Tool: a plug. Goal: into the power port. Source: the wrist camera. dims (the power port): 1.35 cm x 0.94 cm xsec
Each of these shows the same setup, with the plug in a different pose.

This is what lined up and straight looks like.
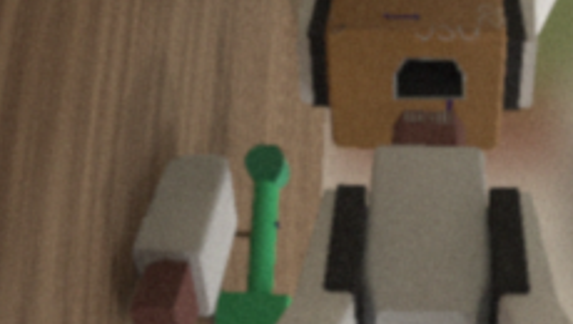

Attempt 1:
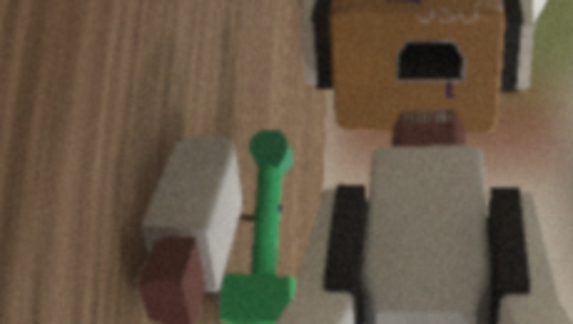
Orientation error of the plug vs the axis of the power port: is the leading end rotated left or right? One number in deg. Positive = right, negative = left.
0.0

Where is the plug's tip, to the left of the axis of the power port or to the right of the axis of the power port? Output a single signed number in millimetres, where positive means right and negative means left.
0.0

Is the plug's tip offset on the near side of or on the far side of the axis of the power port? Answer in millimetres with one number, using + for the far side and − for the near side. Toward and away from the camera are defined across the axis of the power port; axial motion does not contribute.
0.0

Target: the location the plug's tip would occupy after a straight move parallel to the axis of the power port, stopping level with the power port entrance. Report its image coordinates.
(429, 60)

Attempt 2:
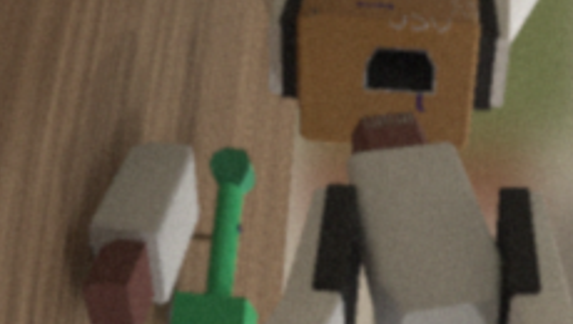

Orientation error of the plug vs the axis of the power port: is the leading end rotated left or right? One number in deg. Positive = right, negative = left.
-13.4

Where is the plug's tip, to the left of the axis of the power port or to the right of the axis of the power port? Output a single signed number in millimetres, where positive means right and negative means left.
-1.7

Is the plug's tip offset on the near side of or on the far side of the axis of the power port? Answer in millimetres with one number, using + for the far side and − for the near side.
4.2

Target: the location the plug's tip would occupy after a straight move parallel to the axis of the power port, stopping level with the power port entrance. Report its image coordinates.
(390, 87)

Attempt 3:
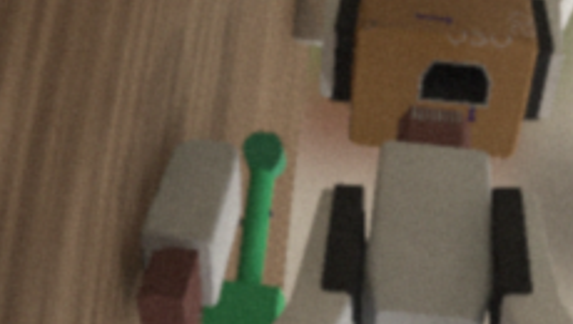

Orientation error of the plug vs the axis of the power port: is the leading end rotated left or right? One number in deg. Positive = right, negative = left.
1.2

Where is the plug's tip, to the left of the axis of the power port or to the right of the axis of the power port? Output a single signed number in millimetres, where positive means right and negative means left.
-4.1

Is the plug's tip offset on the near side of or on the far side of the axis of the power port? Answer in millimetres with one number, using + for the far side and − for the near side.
-0.6

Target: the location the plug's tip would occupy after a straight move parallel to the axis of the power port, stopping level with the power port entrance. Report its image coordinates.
(434, 80)

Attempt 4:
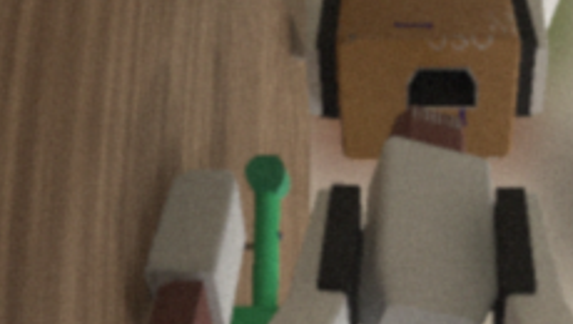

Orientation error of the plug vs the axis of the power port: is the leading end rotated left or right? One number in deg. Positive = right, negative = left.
2.3

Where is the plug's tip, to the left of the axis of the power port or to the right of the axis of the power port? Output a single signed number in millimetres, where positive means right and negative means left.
-3.0

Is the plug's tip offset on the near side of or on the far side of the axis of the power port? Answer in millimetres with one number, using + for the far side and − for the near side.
-0.4

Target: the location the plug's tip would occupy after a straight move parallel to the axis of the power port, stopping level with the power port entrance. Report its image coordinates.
(426, 87)

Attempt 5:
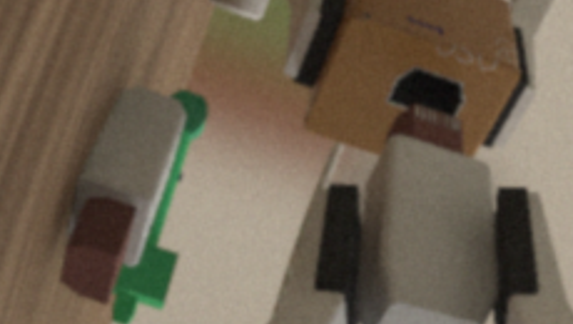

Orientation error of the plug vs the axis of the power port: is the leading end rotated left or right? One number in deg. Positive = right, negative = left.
0.0

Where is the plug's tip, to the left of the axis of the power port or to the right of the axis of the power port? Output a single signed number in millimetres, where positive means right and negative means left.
0.0

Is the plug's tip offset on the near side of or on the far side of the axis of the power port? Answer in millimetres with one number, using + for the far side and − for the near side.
0.0

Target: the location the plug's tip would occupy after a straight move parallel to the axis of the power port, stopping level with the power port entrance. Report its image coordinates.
(428, 94)

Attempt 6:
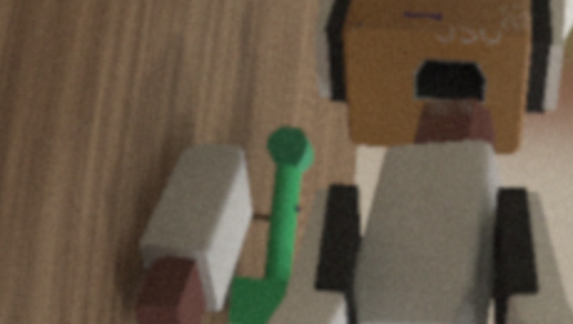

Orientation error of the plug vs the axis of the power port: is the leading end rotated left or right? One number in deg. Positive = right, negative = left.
4.1

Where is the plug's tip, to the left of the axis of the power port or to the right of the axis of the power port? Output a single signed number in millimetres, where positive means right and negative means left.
1.7

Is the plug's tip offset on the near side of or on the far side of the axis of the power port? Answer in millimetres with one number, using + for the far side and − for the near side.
-0.2

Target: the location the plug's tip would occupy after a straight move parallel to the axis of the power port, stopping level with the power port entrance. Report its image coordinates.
(458, 80)

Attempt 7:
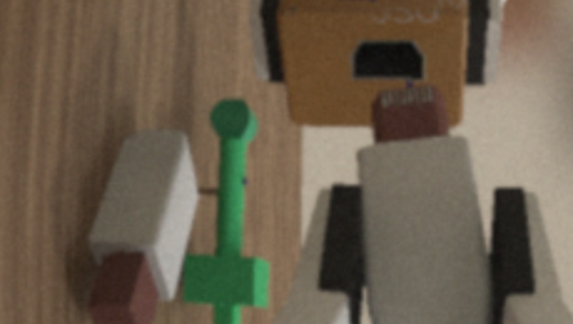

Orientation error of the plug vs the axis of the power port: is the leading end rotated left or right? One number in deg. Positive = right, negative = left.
-6.2

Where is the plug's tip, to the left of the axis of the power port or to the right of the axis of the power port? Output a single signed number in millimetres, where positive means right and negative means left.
4.0

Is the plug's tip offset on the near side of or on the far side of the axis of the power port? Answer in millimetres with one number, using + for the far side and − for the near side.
-0.7

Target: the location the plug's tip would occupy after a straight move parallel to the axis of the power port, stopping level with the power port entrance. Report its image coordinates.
(409, 58)
